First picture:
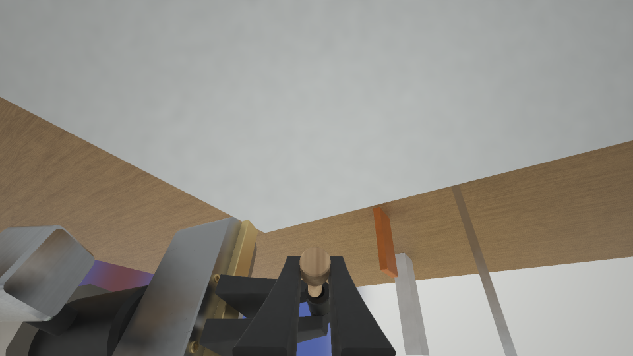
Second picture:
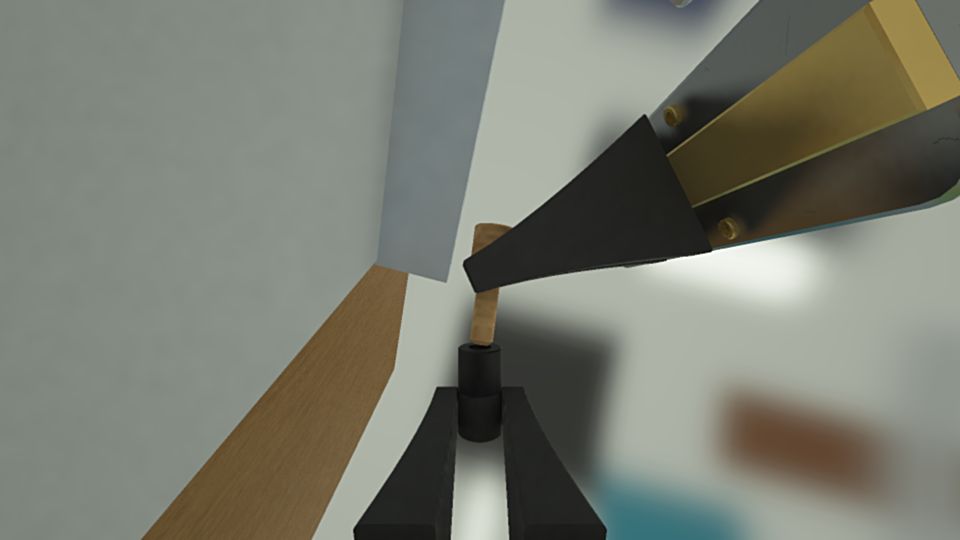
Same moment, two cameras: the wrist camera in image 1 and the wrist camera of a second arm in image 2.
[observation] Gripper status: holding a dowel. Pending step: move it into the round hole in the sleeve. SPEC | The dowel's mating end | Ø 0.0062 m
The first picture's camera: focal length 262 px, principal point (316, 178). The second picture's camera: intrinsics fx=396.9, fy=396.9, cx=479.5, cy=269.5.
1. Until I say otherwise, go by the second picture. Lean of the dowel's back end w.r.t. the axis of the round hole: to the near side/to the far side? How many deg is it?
far side, 7°

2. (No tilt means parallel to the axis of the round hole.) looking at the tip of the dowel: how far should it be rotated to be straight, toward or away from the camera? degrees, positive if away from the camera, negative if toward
+7°

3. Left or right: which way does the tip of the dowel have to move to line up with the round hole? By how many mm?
left, 0.2 mm
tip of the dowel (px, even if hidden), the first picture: (314, 290)
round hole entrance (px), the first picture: (317, 291)
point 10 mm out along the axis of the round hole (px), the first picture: (315, 280)
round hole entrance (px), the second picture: (479, 346)
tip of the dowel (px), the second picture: (480, 343)
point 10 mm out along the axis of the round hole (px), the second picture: (479, 310)
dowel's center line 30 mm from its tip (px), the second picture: (494, 234)
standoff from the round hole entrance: 1.1 mm
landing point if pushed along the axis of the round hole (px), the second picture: (480, 347)
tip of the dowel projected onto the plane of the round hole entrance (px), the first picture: (315, 291)
